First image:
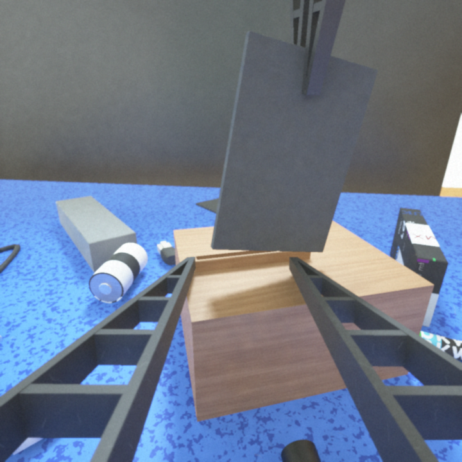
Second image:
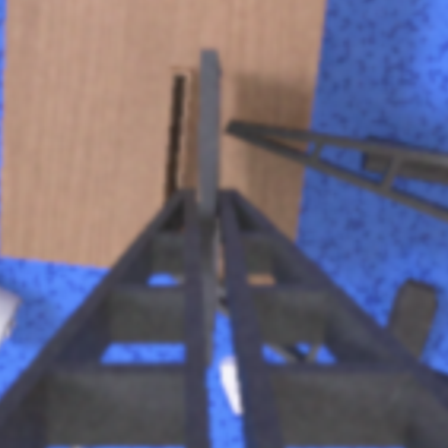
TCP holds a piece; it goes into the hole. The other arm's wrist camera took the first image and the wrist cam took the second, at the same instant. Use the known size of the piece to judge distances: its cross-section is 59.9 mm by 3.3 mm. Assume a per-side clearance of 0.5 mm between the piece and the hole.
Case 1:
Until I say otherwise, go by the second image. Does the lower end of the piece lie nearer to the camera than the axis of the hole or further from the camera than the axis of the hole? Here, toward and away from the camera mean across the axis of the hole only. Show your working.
The second image: leading end at (214, 167), hole at (172, 169)
The first image: leading end at (270, 249), hole at (253, 252)
Let g be the gap along the axis, d the offset away from the second image's camera, and s the offset to the right in the second image
s ≈ 12.6 mm
In the second image it looks -4.8 mm out along the axis: 0.28 g + 0.96 d - 0.09 s = -4.8
In the first image it looks 1.4 mm out along the axis: 0.9 g - 0.08 d - 0.43 s = 1.4
Solving: g = 7.1 mm, d = -5.9 mm
=> Nearer
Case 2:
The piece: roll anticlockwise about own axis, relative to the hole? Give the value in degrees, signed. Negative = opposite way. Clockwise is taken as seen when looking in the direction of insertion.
5
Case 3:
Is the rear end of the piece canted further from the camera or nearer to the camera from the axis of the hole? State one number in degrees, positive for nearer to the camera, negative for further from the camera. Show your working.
If it were straight, the piece would be seen about 15° from end-on
It's seen about 5° from end-on
Its rear end leans 15 - 5 = 10° nearer to the camera, so its leading end points further from the camera
=> 10
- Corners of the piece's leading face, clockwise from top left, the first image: (210, 246), (319, 249), (322, 252), (212, 249)
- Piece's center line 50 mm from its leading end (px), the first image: (295, 145)
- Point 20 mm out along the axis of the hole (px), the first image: (254, 216)
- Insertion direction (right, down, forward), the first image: [0.00, 0.93, 0.38]
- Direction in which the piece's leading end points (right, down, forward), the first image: [-0.17, 0.93, 0.34]
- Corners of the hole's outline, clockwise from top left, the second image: (173, 73), (187, 75), (171, 260), (158, 259)
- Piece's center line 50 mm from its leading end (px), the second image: (211, 186)
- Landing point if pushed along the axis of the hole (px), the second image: (215, 161)
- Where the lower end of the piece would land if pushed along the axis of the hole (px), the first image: (269, 262)
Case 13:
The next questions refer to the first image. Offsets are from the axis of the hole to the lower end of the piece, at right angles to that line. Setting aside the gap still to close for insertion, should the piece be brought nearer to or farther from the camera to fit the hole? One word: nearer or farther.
farther
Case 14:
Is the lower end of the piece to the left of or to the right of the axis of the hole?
Right
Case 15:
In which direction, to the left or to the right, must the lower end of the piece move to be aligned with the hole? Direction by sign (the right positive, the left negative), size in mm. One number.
-8.4
